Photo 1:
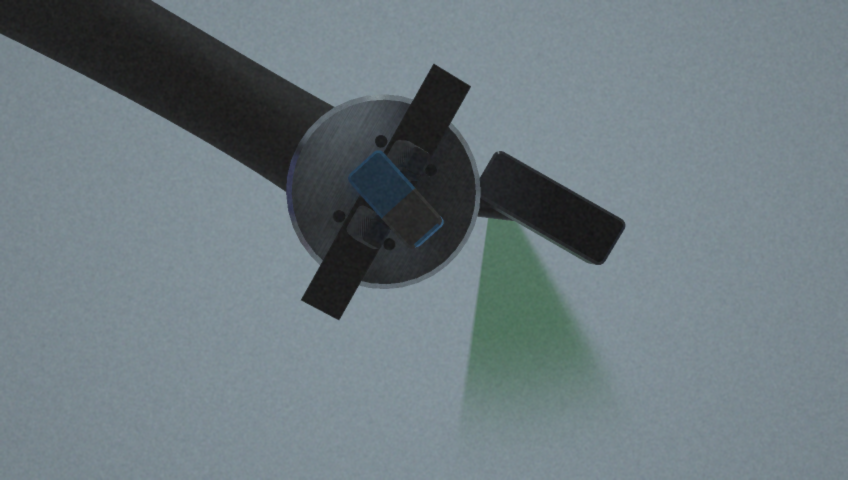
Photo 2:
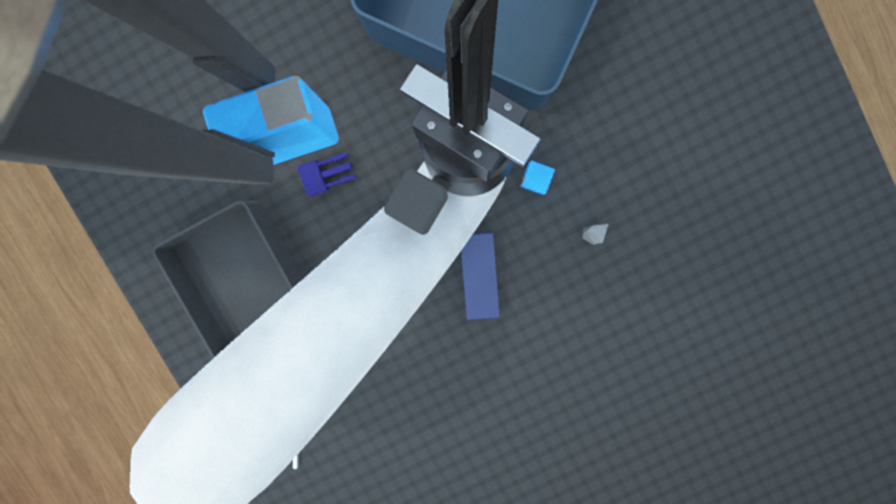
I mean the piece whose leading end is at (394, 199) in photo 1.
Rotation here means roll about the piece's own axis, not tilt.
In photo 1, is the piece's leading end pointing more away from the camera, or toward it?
Toward

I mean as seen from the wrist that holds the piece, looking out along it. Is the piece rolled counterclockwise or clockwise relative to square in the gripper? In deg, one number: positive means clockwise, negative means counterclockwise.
-19

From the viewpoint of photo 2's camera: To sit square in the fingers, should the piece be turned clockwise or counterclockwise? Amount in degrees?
Clockwise, 19°

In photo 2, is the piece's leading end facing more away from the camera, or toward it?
Away
